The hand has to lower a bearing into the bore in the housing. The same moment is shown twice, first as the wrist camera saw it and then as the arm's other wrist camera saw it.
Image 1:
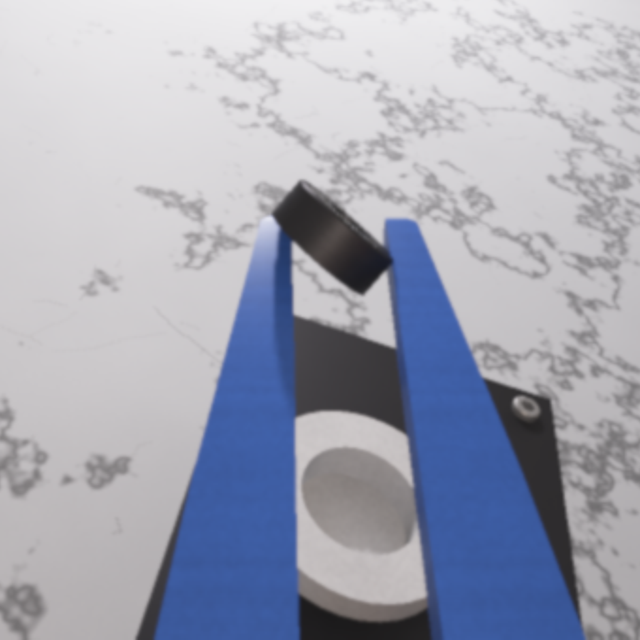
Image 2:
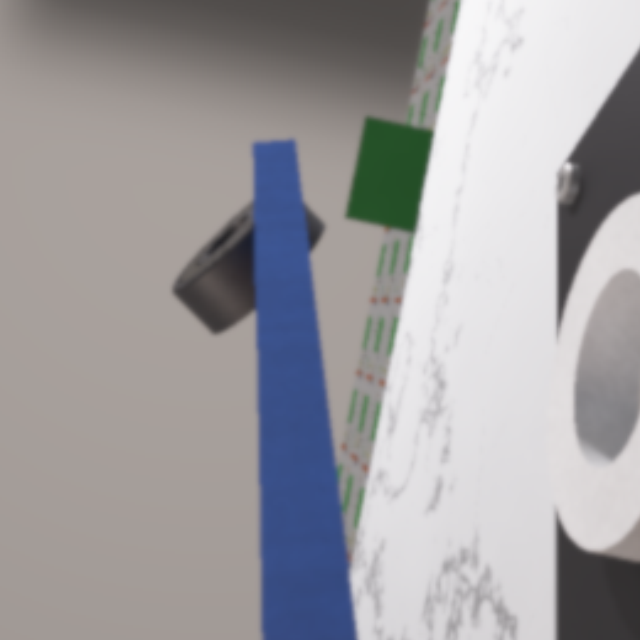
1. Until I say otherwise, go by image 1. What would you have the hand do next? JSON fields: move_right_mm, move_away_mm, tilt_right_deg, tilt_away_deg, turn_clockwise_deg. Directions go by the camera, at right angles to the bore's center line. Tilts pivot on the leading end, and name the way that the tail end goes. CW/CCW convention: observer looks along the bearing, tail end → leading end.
{"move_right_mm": 18.3, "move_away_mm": -8.2, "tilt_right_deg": -19, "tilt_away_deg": -29, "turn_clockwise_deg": 0}

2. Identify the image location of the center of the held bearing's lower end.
(317, 253)

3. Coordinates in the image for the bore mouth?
(360, 497)

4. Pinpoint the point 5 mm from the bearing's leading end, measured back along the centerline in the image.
(341, 225)

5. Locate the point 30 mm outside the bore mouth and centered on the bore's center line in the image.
(434, 344)

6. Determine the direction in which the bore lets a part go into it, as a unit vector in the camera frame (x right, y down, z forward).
[-0.26, 0.82, 0.51]

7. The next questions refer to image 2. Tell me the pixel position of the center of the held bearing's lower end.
(267, 277)

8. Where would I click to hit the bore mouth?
(610, 366)

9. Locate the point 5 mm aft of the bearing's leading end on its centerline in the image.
(235, 244)

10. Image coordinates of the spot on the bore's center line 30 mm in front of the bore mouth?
(278, 291)

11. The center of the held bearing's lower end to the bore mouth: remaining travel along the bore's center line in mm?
30.0 mm

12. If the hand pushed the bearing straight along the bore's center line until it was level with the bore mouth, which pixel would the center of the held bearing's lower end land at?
(544, 339)

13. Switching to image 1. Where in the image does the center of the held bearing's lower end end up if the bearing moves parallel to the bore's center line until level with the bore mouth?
(263, 405)
